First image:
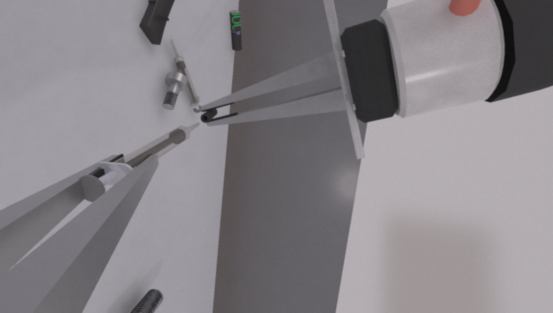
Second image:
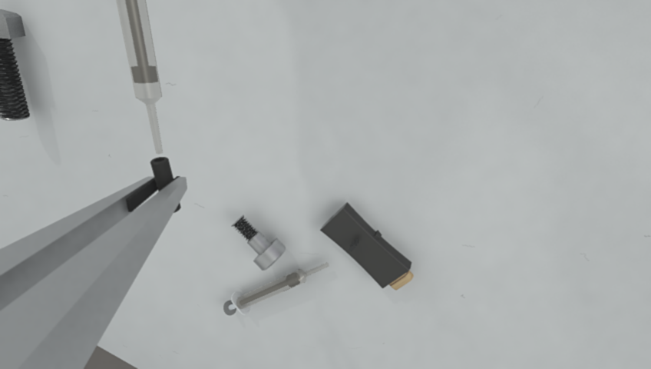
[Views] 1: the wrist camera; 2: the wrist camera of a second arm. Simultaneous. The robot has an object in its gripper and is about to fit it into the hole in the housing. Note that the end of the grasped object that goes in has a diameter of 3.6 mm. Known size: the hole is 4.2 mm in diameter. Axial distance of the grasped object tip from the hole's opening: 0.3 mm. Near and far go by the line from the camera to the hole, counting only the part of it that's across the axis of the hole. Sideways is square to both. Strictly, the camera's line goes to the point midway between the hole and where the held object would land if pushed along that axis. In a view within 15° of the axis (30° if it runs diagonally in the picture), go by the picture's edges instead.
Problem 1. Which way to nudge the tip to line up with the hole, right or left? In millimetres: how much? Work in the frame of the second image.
0.9 mm left
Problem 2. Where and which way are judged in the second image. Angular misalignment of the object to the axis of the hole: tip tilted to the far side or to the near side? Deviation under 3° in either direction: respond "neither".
near side
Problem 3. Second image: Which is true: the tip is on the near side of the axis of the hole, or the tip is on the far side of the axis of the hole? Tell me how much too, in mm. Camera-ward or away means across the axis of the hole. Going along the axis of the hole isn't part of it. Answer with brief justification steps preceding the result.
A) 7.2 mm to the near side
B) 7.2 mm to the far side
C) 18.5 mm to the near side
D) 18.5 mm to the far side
The second image: tip at (159, 152), hole at (159, 159)
The first image: tip at (198, 123), hole at (204, 118)
Let g be the gap along the axis, d the offset away from the second image's camera, and s the offset to the right in the second image
s ≈ 0.9 mm
In the second image it looks 3.0 mm out along the axis: 0.93 g + 0.38 d = 3.0
In the first image it looks 6.9 mm out along the axis: 0.36 g + 0.93 d + 0.1 s = 6.9
Solving: g = 0.3 mm, d = 7.2 mm
Answer: B
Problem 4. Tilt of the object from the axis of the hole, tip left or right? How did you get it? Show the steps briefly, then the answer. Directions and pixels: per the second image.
Tip at (159, 152)
50 mm back along its center line: (136, 31)
If it were straight, that would be at (126, 31)
The difference has a component of 10.4 px right
At about 2.89 px/mm, that's 10.4 / 2.89 = 3.6 mm
Its back end leans asin(3.6 / 50) = 4° that way, so its tip points left
Answer: left
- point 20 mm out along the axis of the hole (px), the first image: (197, 124)
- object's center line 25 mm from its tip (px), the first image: (183, 132)
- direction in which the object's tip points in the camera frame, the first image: [0.16, -0.34, 0.93]
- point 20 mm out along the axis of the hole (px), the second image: (146, 115)
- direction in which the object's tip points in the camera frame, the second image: [-0.01, 0.92, 0.39]
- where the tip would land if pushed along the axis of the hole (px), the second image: (159, 153)
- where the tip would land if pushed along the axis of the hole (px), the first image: (198, 123)
